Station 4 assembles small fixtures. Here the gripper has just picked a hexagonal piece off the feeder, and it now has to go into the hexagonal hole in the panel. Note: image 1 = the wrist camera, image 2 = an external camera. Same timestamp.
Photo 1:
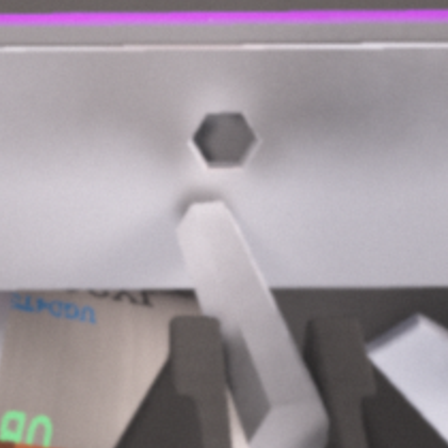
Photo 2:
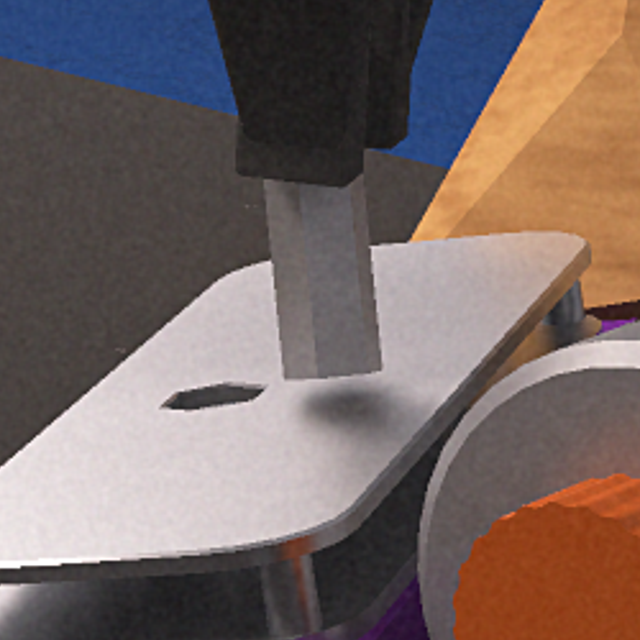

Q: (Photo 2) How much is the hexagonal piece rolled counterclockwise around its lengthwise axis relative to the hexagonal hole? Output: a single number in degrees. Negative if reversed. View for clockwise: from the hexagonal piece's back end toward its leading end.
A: -1
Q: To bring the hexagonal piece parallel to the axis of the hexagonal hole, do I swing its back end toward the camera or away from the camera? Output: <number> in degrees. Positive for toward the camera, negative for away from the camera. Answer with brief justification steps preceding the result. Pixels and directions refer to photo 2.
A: If it were straight, the hexagonal piece would be seen about 77° from end-on
It's seen about 87° from end-on
Its back end leans 87 - 77 = 10° away from the camera, so its leading end points toward the camera
Answer: 10
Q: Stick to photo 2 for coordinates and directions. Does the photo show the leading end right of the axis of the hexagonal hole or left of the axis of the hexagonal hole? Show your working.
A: Leading end at (333, 375), hexagonal hole at (213, 396)
Gap along the axis ≈ 2.0 mm
Pushed straight in, it lands at (336, 393)
Its miss has a component of 121.4 px right
Scale that way ≈ 9.69 px/mm
Offset = 121.4 / 9.69 = 12.5 mm
Answer: Right
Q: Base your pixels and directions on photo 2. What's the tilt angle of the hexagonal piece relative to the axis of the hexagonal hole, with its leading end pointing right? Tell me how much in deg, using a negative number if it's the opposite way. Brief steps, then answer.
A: Leading end at (333, 375)
10 mm back along its center line: (323, 279)
If it were straight, that would be at (318, 282)
The difference has a component of 6.0 px right
At about 9.82 px/mm, that's 6.0 / 9.82 = 0.6 mm
Its back end leans asin(0.6 / 10) = 3° that way, so its leading end points left
Answer: -3
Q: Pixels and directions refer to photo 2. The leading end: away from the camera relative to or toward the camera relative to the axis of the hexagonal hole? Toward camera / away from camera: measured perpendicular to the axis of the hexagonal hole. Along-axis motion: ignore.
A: Toward
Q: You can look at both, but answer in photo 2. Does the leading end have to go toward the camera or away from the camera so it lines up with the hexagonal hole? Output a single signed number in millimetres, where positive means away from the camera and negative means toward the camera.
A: 7.1
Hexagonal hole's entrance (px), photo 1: (224, 142)
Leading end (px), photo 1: (206, 227)
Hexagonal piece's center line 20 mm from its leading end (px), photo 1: (245, 324)
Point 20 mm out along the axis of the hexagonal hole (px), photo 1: (241, 222)
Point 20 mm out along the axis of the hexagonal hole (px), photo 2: (183, 213)
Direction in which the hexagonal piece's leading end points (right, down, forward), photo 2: [0.10, 0.99, 0.00]
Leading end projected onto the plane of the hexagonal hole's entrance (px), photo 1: (205, 219)
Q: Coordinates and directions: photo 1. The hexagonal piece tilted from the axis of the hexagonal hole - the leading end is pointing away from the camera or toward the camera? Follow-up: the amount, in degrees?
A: Toward, 2°
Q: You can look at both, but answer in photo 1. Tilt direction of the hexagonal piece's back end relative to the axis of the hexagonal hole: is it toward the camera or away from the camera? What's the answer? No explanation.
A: Away
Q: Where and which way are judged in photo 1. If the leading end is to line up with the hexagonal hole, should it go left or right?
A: Right
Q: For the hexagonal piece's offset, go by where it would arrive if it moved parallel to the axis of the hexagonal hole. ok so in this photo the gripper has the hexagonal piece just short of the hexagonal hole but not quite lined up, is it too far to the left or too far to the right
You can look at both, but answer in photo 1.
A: too far to the left
